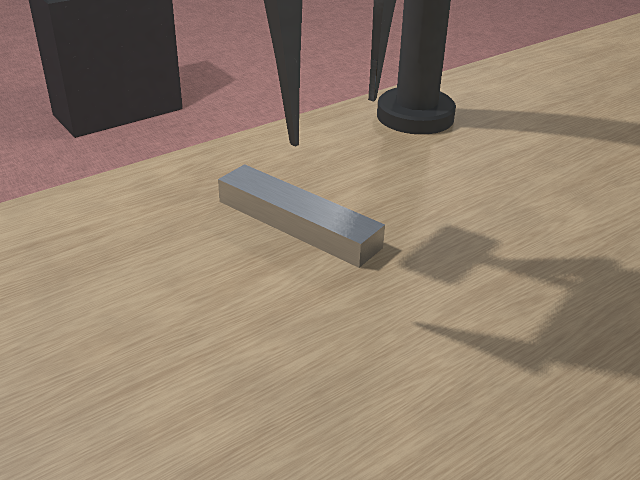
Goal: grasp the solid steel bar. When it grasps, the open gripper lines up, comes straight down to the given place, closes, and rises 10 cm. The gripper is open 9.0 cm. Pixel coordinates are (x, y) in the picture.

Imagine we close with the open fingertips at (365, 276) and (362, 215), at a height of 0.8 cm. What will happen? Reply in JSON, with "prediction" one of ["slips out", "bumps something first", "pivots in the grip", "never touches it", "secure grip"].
{"prediction": "slips out"}
